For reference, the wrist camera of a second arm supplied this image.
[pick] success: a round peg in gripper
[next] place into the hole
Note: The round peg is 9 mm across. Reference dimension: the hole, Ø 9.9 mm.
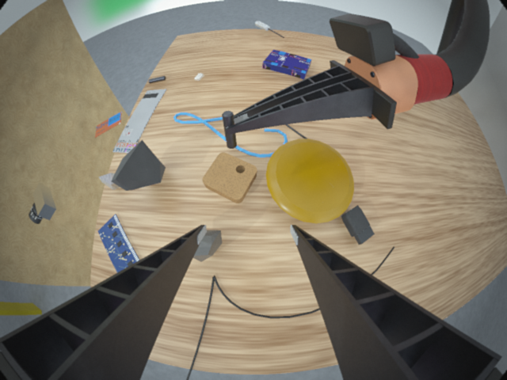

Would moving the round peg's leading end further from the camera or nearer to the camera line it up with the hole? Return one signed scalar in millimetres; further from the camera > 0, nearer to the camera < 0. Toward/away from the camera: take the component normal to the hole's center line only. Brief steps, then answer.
Tip at [232, 146], hole at [240, 169]
Gap along the axis ≈ 41.4 mm
Pushed straight in, it lands at [235, 168]
Its miss has a component of 1.1 px further from the camera
Scale that way ≈ 0.83 px/mm
Offset = 1.1 / 0.83 = 1.3 mm
Answer: -1.3
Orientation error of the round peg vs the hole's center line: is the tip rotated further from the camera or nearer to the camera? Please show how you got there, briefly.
If it were straight, the round peg would be seen about 35° from end-on
It's seen about 52° from end-on
Its upper end leans 52 - 35 = 17° further from the camera, so its tip points nearer to the camera
Answer: Nearer
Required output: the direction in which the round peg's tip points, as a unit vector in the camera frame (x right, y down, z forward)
[0.03, 0.62, 0.79]
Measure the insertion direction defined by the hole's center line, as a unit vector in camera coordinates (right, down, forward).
[-0.01, 0.37, 0.93]
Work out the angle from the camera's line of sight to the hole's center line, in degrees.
28°
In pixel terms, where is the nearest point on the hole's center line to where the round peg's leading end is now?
[237, 147]
